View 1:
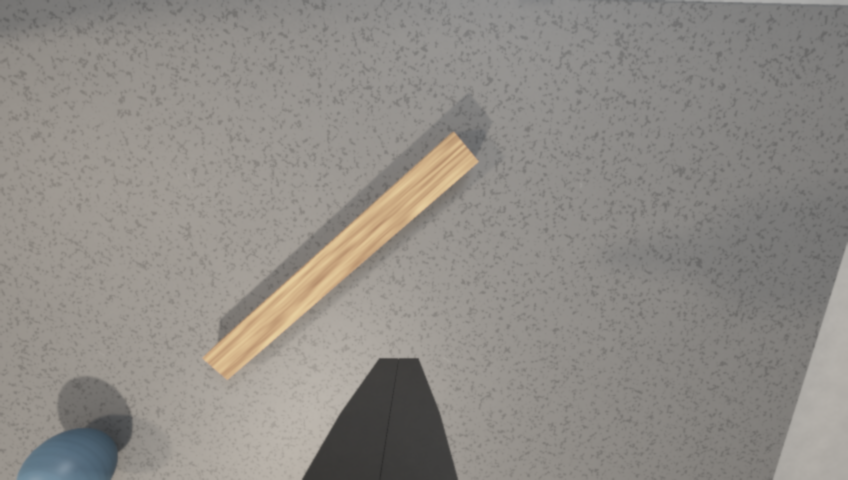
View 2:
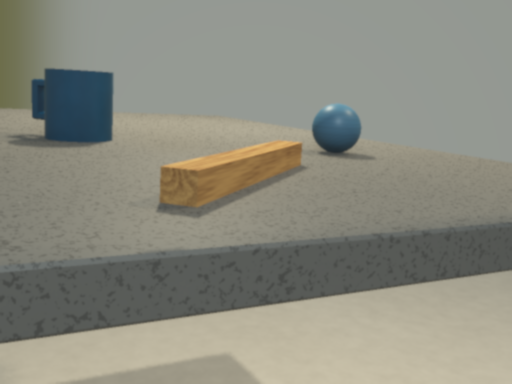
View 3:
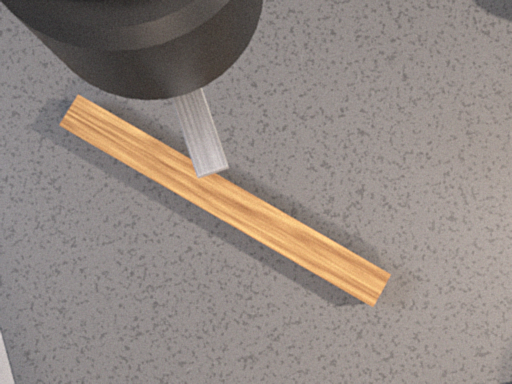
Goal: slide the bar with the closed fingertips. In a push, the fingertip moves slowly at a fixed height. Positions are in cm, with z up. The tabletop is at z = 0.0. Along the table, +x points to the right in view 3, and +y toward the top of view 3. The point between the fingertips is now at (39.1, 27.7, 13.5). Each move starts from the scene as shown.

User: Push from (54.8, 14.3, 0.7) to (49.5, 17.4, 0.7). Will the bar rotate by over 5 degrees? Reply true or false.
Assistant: false

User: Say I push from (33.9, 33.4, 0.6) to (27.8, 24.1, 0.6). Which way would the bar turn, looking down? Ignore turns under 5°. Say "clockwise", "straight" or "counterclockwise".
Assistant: counterclockwise

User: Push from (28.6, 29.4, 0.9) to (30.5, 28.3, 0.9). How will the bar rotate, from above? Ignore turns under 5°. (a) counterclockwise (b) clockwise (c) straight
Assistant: c

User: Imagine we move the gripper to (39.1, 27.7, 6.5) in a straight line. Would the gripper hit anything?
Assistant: No.
